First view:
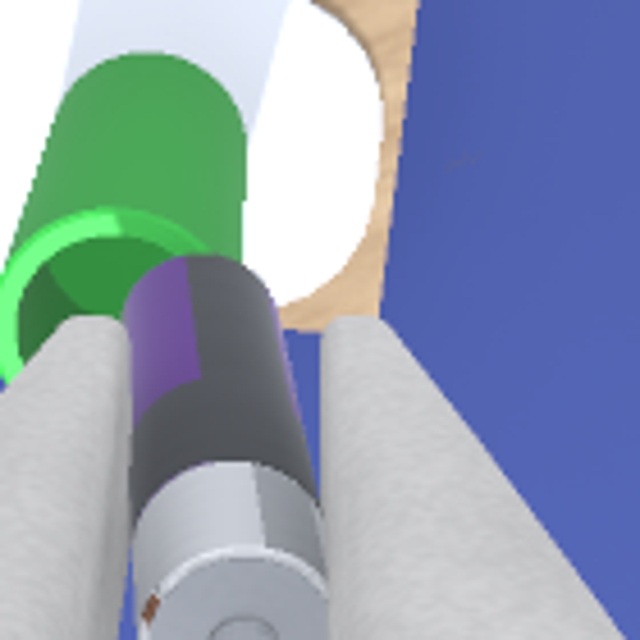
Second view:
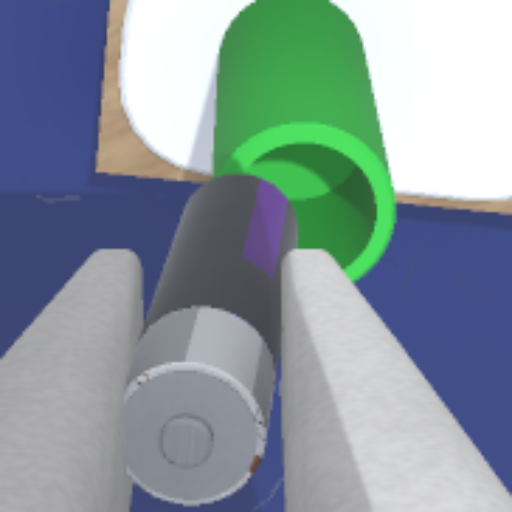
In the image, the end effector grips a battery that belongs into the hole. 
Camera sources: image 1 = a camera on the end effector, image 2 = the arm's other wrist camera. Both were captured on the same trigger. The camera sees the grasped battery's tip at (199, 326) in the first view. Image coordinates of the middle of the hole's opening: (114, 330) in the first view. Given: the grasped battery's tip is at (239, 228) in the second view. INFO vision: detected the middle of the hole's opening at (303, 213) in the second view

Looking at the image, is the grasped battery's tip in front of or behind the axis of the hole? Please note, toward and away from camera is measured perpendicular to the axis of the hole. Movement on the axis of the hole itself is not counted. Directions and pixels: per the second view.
behind

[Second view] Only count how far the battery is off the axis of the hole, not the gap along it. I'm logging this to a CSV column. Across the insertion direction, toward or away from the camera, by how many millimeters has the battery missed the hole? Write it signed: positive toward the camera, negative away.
-0.7

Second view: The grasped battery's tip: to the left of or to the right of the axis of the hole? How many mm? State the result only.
left, 5.7 mm

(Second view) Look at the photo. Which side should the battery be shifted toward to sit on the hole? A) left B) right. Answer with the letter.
B

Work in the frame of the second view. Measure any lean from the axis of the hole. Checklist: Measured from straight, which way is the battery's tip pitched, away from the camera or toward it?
The tip is pitched 3° away from the camera.

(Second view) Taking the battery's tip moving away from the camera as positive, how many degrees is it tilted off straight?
3°
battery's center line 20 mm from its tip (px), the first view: (216, 449)
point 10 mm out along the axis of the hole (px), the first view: (105, 381)
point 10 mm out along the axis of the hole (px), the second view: (306, 254)
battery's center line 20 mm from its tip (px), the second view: (219, 308)
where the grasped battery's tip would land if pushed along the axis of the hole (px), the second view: (239, 222)
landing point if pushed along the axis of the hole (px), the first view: (200, 318)
